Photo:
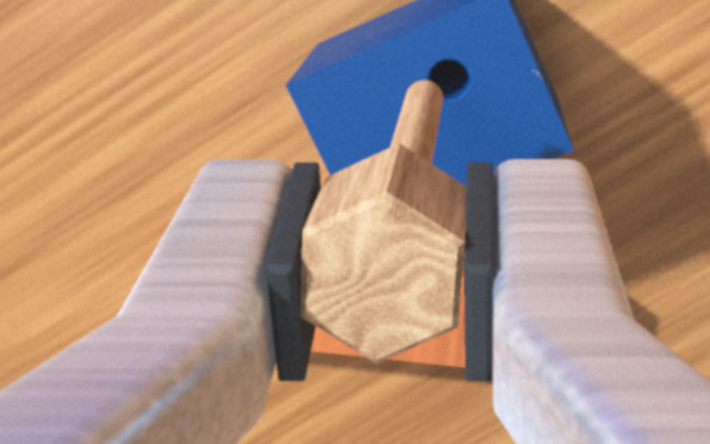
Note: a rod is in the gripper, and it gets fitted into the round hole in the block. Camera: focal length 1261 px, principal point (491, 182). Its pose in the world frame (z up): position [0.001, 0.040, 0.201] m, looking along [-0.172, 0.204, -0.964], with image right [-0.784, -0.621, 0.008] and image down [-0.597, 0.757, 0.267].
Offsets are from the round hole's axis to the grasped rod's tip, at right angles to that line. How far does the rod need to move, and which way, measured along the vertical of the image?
1 mm toward the bottom

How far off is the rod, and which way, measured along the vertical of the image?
1 mm toward the top

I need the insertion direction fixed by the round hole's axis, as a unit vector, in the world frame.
[0.00, 0.00, -1.00]

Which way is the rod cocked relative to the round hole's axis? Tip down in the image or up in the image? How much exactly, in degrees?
1° up

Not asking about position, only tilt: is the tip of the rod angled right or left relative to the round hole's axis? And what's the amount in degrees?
1° right

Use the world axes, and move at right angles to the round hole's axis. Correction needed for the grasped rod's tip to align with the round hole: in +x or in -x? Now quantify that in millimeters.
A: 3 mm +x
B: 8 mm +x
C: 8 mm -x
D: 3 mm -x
D

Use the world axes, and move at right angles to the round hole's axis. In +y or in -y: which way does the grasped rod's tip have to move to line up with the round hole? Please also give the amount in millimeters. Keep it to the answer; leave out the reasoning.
1 mm -y
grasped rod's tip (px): (424, 98)
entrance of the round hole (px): (449, 79)
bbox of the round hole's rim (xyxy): [429, 60, 469, 99]
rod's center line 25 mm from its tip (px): (411, 154)

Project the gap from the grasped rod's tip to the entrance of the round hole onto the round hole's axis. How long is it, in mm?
Can't tell exactly from nearly end-on: probably 7 to 25 mm. A side view would settle it.
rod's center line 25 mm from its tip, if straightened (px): (413, 148)
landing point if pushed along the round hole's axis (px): (430, 71)
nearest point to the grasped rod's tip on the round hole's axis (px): (445, 108)
